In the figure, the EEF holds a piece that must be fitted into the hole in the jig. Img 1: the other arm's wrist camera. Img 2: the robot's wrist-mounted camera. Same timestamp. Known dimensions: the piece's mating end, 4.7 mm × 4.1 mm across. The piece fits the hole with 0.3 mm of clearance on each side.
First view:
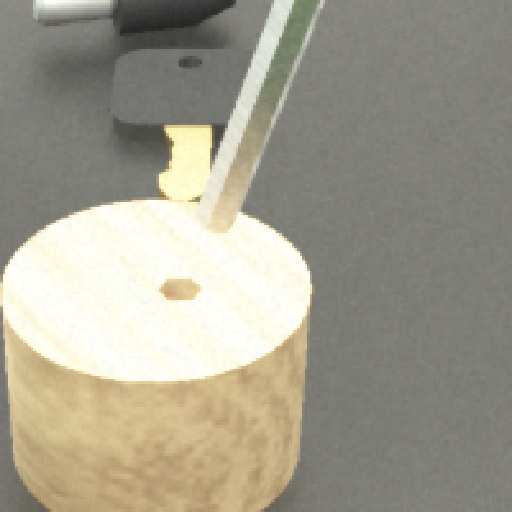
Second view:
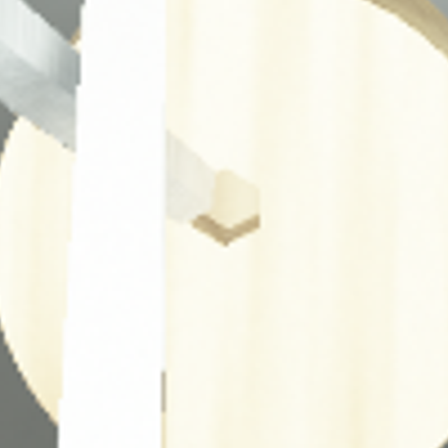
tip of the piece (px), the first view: (213, 221)
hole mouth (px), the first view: (180, 289)
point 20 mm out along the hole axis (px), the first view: (181, 139)
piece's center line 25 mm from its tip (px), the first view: (281, 46)
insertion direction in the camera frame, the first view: [0.08, 0.75, 0.65]
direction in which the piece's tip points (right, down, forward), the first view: [-0.14, 0.59, 0.80]
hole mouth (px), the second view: (225, 206)
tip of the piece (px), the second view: (182, 188)
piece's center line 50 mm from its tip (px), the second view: (28, 68)
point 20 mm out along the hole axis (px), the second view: (208, 273)
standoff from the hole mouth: 10 mm
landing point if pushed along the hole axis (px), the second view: (192, 158)
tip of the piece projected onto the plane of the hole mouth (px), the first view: (212, 296)

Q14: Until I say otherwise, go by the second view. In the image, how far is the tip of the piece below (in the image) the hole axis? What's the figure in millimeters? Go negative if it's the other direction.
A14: -3

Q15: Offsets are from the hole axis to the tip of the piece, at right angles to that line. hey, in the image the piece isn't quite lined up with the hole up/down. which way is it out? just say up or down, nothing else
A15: up

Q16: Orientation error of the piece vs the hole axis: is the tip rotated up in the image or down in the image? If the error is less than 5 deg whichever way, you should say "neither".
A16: down

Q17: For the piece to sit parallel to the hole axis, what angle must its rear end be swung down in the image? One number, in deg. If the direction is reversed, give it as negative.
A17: 17

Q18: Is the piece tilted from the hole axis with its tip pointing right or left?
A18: right

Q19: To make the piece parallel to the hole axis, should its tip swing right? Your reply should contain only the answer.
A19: no

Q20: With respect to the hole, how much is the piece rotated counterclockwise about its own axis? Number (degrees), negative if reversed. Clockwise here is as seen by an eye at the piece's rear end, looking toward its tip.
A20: 1

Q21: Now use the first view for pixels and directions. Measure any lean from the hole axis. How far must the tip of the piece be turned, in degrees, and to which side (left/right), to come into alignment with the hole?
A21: 14 degrees, right
